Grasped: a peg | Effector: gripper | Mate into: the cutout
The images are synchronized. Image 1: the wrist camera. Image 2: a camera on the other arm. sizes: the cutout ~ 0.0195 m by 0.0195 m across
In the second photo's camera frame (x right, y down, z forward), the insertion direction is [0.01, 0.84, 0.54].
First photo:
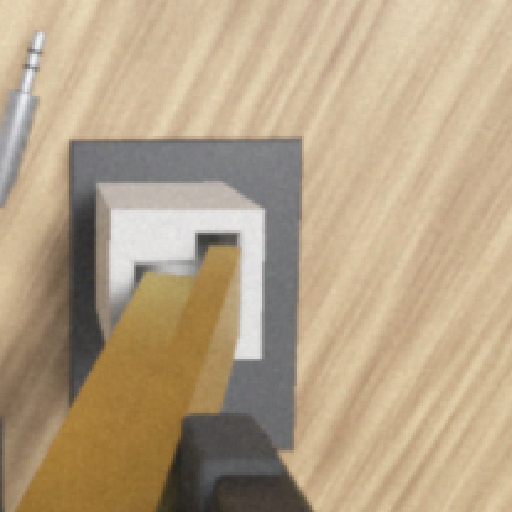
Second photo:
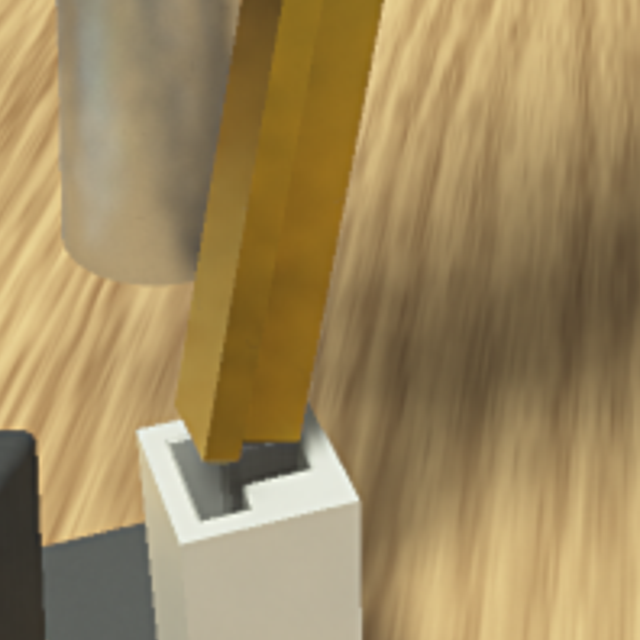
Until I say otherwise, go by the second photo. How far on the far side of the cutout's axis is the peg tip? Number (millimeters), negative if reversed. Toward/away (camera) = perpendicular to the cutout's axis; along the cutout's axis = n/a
-0.6

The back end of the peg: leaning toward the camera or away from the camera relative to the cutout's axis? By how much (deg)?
11° away

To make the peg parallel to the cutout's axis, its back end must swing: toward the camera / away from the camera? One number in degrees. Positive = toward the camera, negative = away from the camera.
11

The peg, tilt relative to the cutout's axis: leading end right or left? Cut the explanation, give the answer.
Left

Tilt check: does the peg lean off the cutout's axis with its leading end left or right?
Left
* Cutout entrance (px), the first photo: [186, 285]
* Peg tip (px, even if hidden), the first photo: [193, 288]
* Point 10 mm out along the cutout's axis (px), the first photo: [193, 295]
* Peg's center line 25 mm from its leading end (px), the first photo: [173, 335]
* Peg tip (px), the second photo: [240, 437]
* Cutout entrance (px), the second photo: [245, 464]
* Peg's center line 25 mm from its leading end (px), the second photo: [267, 290]
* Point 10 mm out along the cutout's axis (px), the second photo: [242, 414]
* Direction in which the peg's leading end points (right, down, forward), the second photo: [-0.18, 0.92, 0.34]
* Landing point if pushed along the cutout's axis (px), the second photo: [242, 467]
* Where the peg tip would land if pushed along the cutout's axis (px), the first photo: [189, 282]

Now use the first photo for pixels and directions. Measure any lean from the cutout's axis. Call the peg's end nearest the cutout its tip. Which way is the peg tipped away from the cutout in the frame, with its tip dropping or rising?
rising

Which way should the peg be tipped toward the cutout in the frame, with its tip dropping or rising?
dropping
